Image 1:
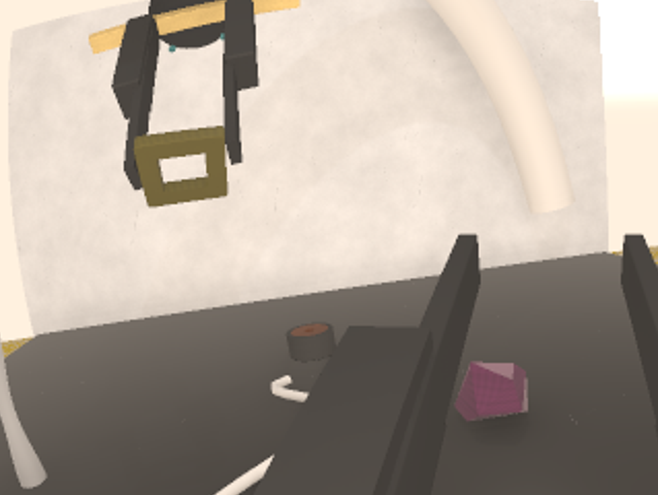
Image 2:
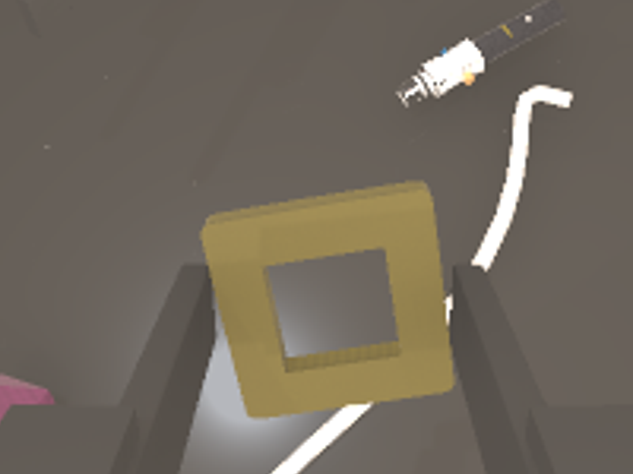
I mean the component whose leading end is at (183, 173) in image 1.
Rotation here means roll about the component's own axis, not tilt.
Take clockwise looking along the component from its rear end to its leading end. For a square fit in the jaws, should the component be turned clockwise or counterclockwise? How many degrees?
clockwise, 10°
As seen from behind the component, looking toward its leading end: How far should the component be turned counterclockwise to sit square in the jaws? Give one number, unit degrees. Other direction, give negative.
-10
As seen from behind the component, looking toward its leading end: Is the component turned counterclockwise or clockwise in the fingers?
counterclockwise
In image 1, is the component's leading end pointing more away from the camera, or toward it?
toward
